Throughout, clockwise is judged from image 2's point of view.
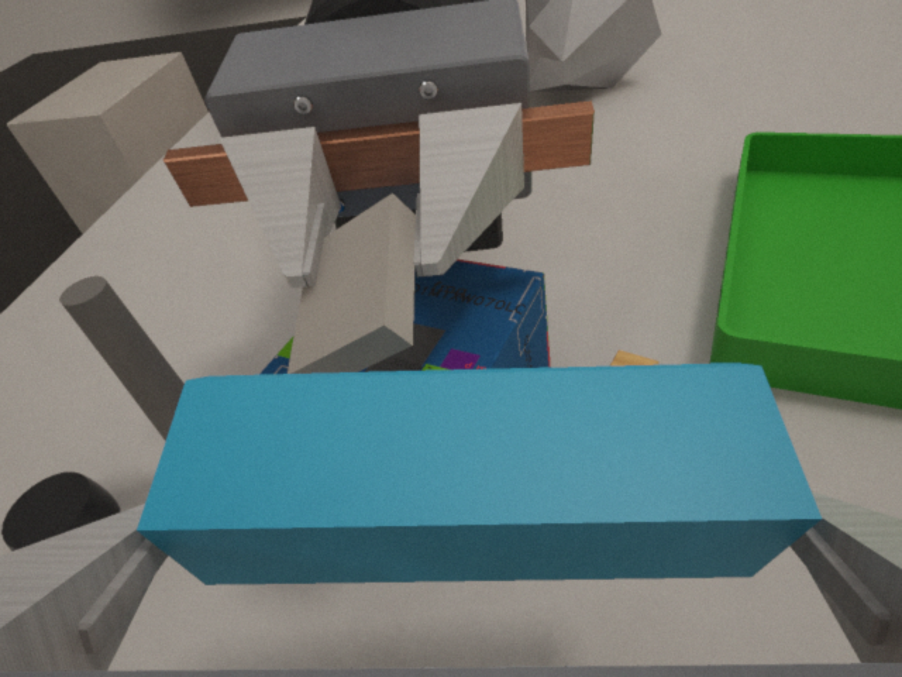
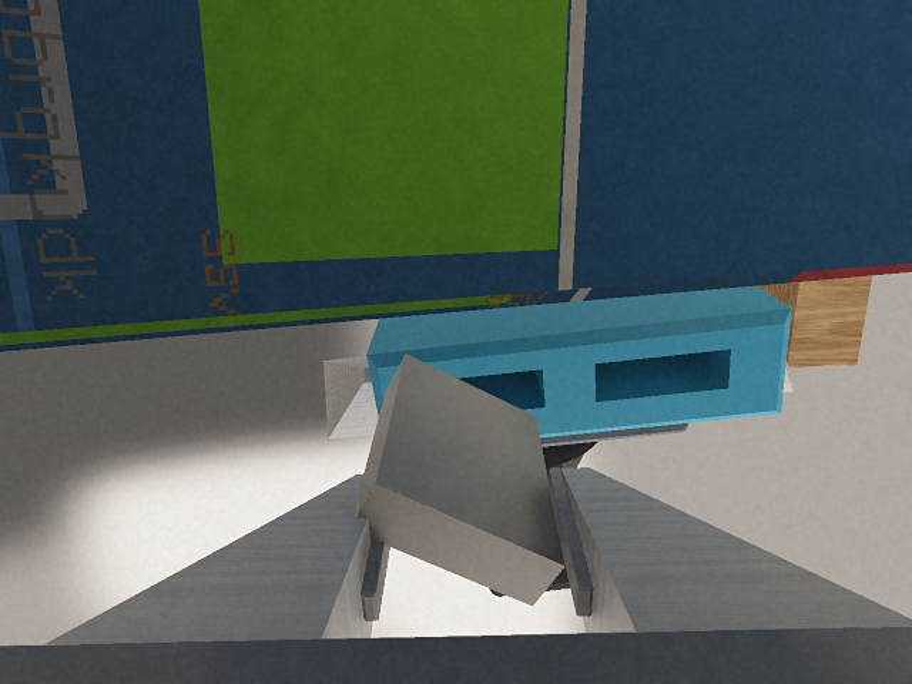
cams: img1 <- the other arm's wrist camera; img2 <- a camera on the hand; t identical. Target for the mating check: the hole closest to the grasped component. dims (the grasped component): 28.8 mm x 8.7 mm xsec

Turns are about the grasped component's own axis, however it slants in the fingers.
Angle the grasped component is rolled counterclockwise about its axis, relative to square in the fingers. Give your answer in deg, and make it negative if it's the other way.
-30.0
